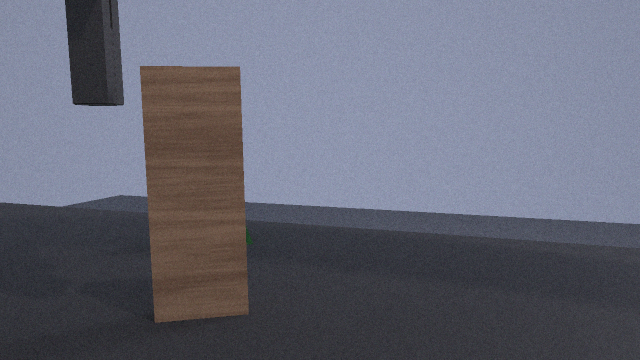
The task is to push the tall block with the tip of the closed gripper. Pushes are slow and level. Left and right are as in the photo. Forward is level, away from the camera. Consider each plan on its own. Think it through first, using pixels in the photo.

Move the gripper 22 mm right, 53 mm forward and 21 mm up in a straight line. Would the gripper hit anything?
Path of the gripper's tip: (99, 105) to (180, 68)
Height above the table: 99 mm to 120 mm
Nothing is in the way.
Answer: No.

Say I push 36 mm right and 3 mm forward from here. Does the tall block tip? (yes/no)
Center of mass: (197, 194)
Path: (99, 105) to (182, 104)
The push is 99 mm up, and the edge of the base is 22 mm past the center of mass.
Tipping takes table friction over about 0.2, and most tables have more.
Answer: yes
